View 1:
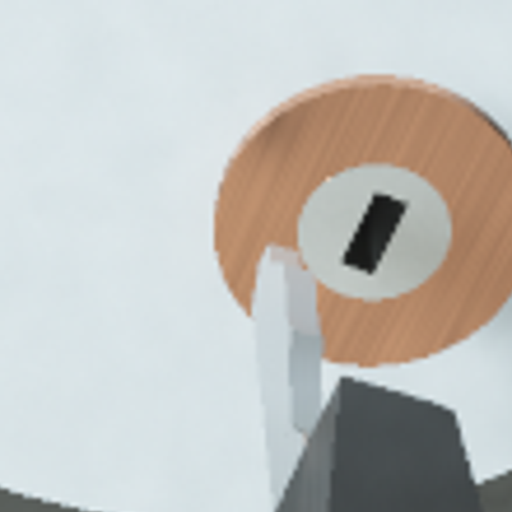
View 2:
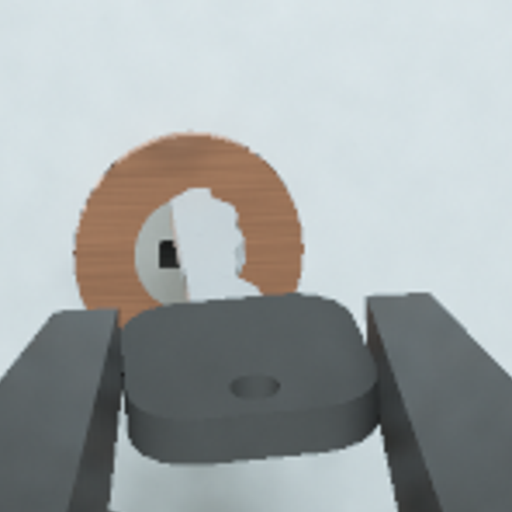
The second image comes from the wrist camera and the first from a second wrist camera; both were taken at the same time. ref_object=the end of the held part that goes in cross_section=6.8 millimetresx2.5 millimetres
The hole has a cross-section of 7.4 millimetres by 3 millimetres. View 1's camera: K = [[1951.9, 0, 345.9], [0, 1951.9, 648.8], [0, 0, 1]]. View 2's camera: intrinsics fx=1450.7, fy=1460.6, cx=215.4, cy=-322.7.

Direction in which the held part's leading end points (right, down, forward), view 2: [-0.11, -0.01, 0.99]
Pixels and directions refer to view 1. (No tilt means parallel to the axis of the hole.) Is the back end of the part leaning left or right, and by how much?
Right, 3°
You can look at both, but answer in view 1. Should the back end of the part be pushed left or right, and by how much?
Left, 3°
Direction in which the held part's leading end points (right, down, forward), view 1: [-0.10, -0.70, 0.71]
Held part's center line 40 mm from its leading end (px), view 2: (246, 376)
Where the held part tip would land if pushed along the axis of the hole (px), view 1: (277, 196)
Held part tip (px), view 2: (199, 199)
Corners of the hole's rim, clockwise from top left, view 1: (375, 191), (409, 203), (373, 274), (340, 263)
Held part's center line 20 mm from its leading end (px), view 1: (298, 413)
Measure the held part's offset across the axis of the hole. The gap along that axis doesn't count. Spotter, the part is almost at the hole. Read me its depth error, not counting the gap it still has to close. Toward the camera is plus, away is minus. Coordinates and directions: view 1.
+4.0 mm
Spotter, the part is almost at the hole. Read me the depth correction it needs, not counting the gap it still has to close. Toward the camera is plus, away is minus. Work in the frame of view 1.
-4.0 mm
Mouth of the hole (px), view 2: (189, 253)
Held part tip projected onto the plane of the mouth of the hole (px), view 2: (191, 175)
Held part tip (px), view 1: (278, 258)
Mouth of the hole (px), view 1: (374, 233)
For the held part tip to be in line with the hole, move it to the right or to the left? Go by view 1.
Right
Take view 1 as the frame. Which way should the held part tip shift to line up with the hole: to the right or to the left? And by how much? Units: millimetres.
Right, 7.8 mm
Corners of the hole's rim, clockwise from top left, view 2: (158, 241), (221, 238), (221, 265), (158, 268)
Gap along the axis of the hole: 9.5 mm
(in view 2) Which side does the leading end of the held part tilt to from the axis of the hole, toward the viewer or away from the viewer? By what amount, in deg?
Toward, 4 degrees
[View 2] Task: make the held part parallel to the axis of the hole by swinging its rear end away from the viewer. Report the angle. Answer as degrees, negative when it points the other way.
-4
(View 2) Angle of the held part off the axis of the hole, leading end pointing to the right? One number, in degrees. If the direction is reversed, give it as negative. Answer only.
1
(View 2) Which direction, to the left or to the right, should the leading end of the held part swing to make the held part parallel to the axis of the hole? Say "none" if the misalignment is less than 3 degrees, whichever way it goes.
none
